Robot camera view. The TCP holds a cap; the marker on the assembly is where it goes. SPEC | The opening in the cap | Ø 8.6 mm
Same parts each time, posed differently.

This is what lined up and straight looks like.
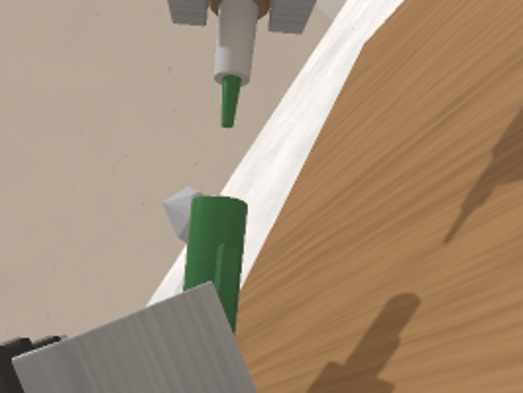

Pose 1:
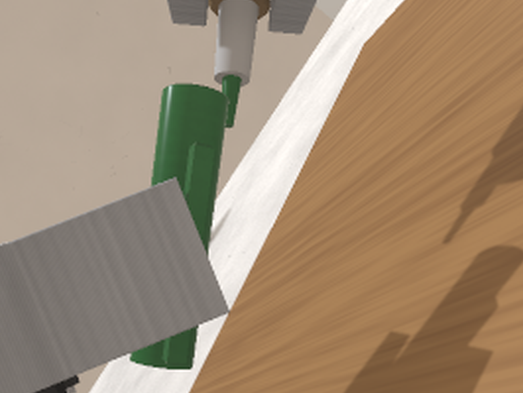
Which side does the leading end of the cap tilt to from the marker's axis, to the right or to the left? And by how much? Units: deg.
right, 2.1°

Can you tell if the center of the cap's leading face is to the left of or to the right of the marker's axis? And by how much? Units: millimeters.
left, 6.0 mm

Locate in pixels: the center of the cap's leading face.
(195, 95)

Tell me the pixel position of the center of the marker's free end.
(227, 126)

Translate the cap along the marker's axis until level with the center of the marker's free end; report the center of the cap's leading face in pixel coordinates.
(196, 87)

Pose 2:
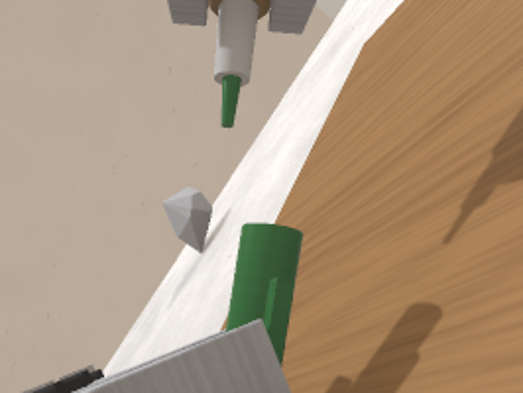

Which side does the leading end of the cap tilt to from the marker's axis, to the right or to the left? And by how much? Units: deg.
right, 3.1°

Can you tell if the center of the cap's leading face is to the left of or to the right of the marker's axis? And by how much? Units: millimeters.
right, 10.1 mm

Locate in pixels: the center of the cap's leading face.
(272, 229)

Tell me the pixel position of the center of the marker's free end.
(227, 126)

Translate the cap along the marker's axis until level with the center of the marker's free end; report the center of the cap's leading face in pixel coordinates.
(284, 113)

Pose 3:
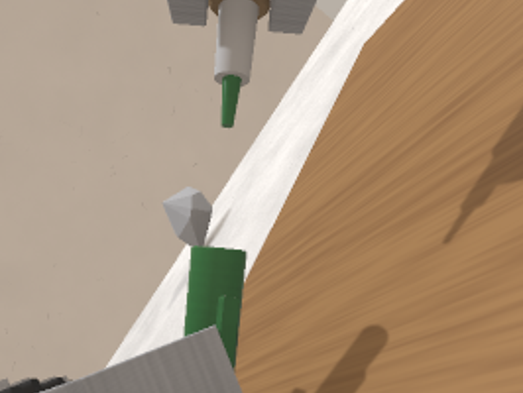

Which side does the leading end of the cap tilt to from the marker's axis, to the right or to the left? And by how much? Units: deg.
left, 0.2°

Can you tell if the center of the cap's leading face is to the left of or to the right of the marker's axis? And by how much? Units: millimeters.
right, 0.7 mm

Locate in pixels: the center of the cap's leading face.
(219, 248)

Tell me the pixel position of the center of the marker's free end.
(227, 126)

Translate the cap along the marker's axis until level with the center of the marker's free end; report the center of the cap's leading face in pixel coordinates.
(230, 129)

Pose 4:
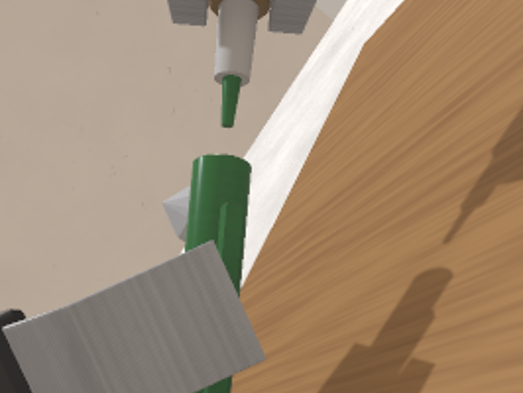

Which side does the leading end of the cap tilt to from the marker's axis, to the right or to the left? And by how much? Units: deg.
left, 0.4°

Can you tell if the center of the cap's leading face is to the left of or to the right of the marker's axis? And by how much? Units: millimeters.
left, 0.2 mm

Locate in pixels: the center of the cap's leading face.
(222, 164)

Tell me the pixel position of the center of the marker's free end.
(227, 126)

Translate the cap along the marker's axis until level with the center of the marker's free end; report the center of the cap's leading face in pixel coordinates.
(226, 119)

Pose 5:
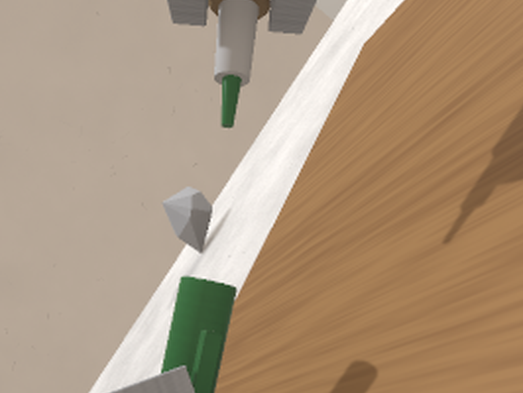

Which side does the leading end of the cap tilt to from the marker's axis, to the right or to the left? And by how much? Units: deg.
right, 6.5°

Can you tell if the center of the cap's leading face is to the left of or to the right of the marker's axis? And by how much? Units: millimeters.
left, 0.5 mm

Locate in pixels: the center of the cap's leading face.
(209, 281)

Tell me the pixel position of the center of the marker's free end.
(227, 126)

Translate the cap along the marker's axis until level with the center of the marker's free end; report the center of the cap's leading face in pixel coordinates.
(224, 121)

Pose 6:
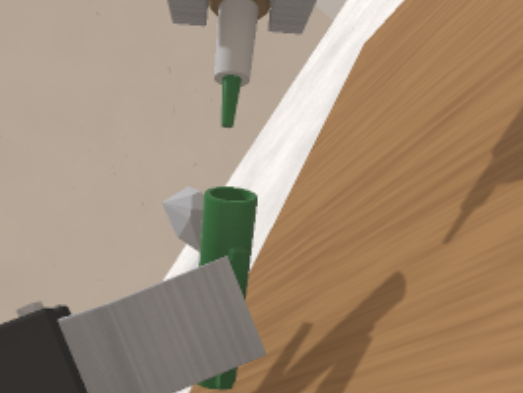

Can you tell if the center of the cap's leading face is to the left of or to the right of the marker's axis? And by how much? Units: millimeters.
right, 2.0 mm

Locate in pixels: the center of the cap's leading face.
(231, 194)

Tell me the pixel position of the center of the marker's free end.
(227, 126)

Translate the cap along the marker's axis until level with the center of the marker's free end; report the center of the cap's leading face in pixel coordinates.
(236, 136)

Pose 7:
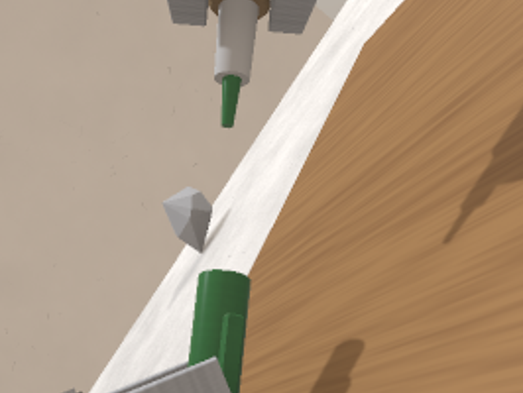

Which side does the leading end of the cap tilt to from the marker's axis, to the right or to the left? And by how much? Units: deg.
right, 0.7°

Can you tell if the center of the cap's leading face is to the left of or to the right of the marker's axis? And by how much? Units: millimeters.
right, 2.4 mm

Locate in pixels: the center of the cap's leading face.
(224, 277)

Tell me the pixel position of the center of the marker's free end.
(227, 126)

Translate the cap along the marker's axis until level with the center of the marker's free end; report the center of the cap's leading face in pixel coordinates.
(238, 140)
